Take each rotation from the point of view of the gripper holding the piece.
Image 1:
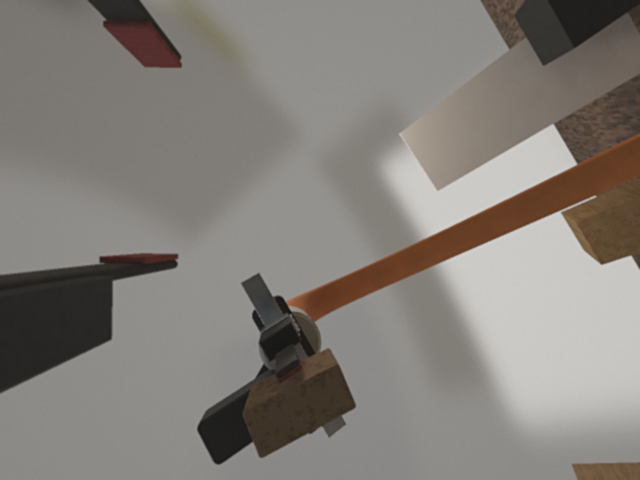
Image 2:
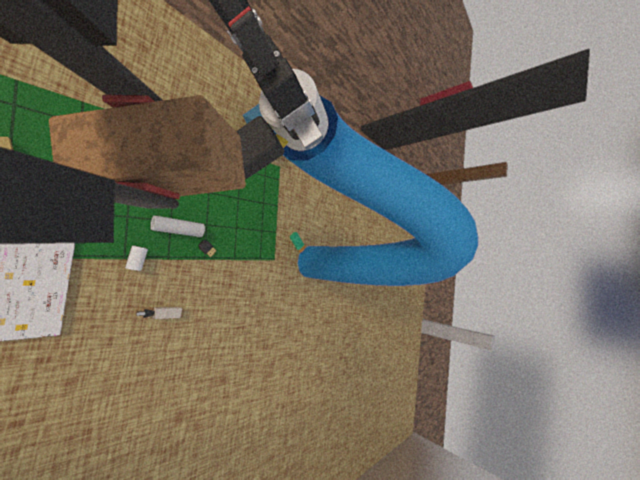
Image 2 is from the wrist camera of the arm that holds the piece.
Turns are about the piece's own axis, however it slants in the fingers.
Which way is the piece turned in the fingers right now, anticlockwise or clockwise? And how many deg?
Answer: anticlockwise, 8°
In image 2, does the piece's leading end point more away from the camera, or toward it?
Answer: away
